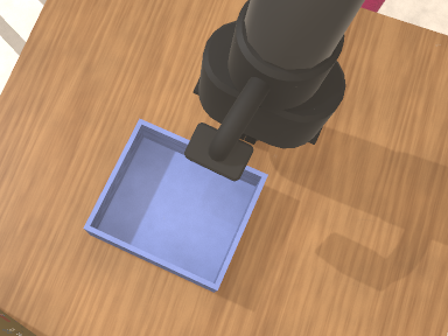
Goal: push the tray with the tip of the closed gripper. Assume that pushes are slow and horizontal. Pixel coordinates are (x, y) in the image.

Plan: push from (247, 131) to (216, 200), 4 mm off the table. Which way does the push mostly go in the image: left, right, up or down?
down

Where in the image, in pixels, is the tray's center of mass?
(176, 207)

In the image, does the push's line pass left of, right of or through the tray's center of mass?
Right of it

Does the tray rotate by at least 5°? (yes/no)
yes
